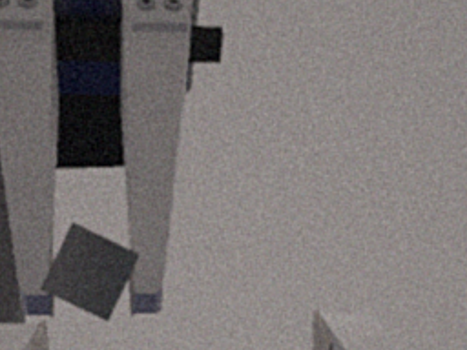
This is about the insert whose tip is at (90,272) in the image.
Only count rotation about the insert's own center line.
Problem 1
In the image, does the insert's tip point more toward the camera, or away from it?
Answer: Toward
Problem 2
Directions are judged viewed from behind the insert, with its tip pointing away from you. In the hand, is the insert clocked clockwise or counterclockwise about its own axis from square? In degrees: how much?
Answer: 27° counterclockwise
